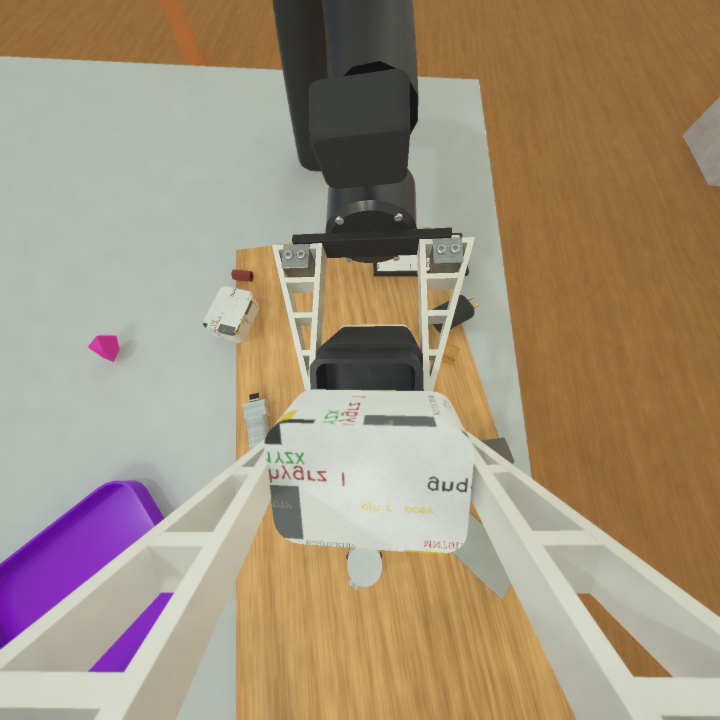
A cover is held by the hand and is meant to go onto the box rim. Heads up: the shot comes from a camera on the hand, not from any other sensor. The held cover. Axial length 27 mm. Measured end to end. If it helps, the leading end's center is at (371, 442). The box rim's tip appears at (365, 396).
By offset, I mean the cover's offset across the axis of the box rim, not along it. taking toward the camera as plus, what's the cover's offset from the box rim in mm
-6 mm
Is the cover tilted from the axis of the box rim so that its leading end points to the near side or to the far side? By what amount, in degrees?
near side, 1 degree
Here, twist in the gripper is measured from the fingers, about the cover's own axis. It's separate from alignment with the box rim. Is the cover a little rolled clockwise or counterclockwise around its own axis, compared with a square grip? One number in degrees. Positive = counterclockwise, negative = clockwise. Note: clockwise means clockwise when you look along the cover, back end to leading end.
0
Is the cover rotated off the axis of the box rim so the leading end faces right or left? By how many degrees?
0 degrees
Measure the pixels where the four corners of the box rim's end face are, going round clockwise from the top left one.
(308, 358), (422, 358), (420, 432), (313, 429)
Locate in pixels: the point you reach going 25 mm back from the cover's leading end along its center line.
(366, 486)
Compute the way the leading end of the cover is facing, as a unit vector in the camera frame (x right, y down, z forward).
[0.10, -0.26, 0.96]
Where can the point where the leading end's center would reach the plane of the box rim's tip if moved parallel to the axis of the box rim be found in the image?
(375, 408)
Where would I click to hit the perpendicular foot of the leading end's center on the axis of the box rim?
(358, 426)
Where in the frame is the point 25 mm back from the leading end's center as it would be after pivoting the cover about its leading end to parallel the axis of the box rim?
(367, 486)
